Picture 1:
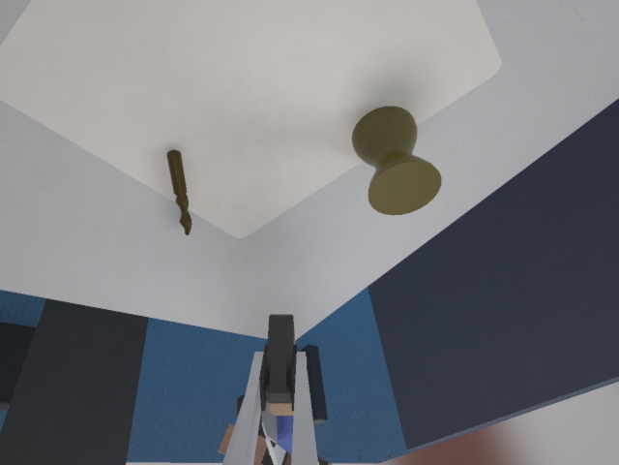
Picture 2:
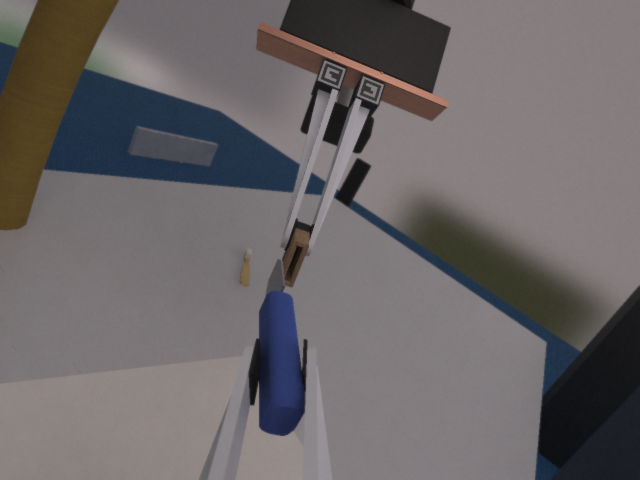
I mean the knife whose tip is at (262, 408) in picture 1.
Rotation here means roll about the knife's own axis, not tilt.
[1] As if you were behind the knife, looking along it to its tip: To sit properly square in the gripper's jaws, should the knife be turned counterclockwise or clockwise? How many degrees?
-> 22° counterclockwise
